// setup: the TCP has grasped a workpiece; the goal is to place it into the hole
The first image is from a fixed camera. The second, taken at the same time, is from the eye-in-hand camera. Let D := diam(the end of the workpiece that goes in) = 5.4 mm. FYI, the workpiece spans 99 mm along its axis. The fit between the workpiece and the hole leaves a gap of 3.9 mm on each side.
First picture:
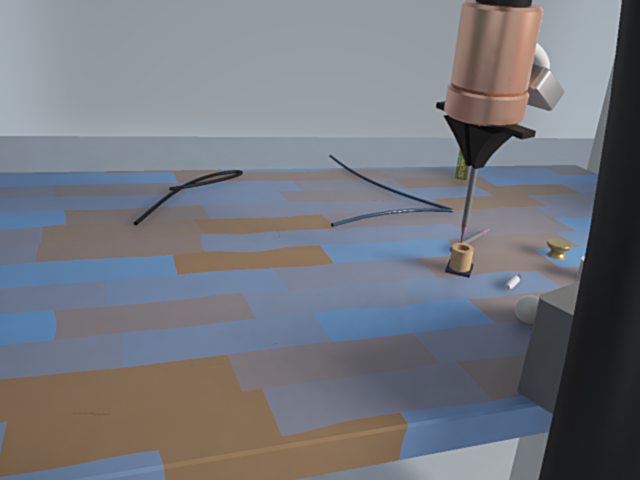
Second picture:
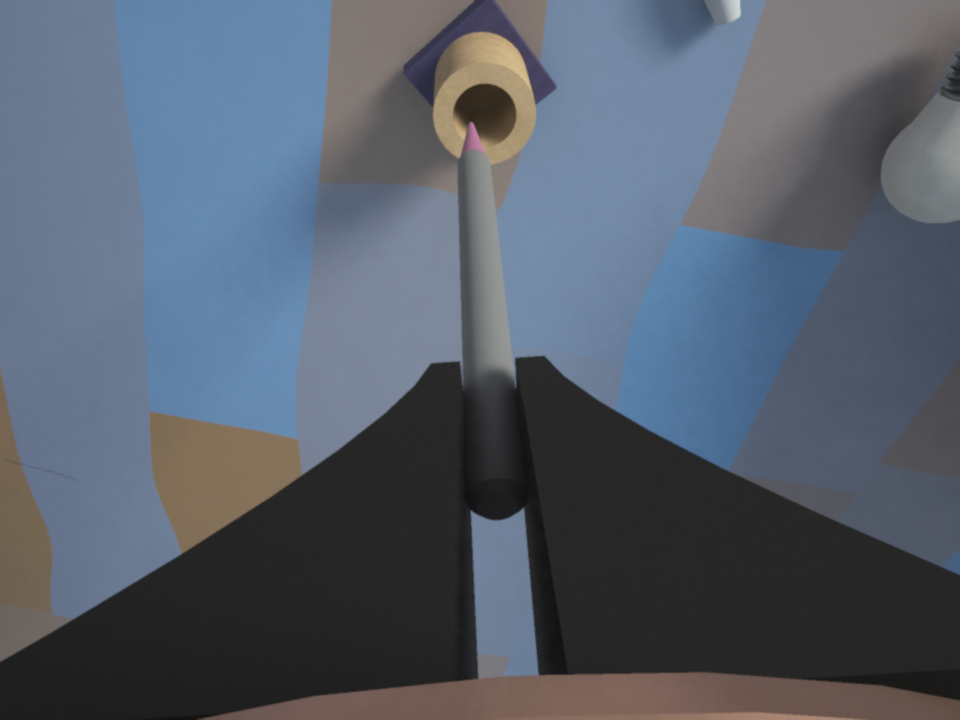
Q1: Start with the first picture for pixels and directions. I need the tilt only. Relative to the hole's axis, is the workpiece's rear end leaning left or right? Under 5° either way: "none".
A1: none
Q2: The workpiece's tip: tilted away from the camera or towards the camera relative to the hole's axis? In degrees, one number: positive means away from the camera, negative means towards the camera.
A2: 0
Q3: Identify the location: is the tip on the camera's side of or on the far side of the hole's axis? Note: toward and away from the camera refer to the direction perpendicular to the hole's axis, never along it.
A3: Far side
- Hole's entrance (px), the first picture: (462, 247)
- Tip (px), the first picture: (461, 242)
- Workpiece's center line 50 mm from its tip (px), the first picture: (469, 197)
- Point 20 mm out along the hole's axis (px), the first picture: (465, 230)
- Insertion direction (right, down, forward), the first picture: [-0.05, 0.89, 0.45]
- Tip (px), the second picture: (471, 124)
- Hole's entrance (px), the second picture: (484, 116)
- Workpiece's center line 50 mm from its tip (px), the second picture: (479, 249)
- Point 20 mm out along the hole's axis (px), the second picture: (488, 155)
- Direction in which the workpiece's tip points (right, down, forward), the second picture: [-0.04, -0.63, 0.77]
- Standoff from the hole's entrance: 4.3 mm
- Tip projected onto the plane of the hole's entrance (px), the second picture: (470, 117)
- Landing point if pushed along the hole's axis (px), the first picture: (460, 246)
